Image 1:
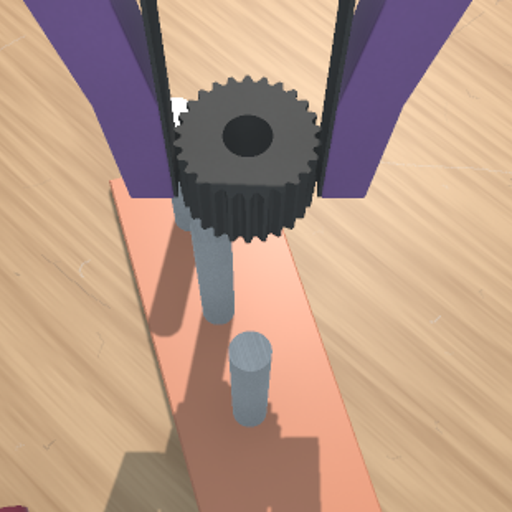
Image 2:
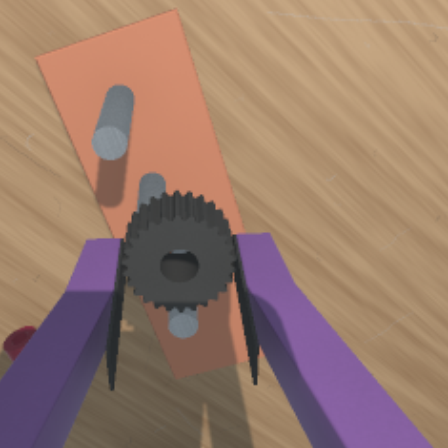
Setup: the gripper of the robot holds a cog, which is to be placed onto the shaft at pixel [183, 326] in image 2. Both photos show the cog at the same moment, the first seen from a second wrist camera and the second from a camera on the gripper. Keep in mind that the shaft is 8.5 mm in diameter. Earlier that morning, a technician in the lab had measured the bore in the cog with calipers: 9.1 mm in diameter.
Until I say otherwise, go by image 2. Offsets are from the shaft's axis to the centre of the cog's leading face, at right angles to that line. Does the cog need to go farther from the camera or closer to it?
Farther from the camera, by 32.9 mm.

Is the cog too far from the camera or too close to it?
Too close to the camera, by 32.9 mm.

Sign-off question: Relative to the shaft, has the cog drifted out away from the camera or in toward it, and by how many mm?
In toward the camera, 32.9 mm
